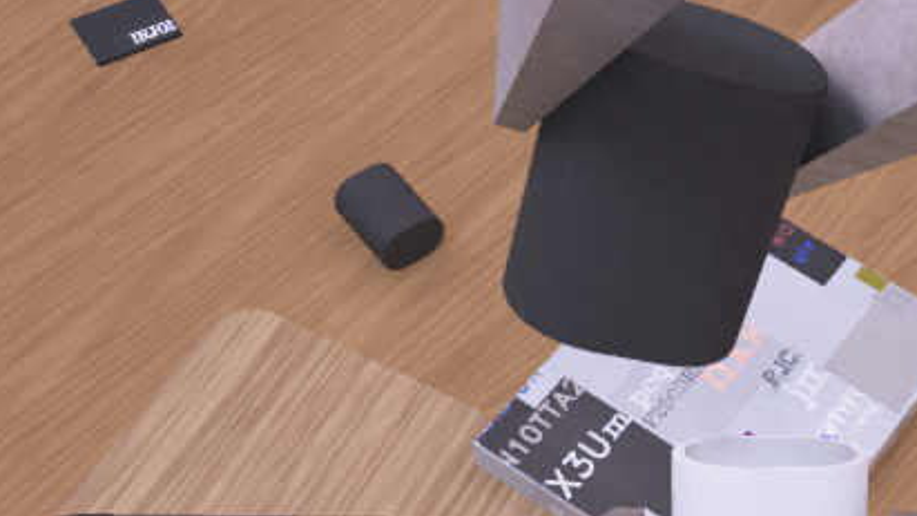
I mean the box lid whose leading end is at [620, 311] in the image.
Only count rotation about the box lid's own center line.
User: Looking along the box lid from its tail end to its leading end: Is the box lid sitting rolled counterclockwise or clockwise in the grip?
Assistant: clockwise
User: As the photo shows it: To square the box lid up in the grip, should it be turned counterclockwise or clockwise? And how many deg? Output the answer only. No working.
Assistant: counterclockwise, 10°
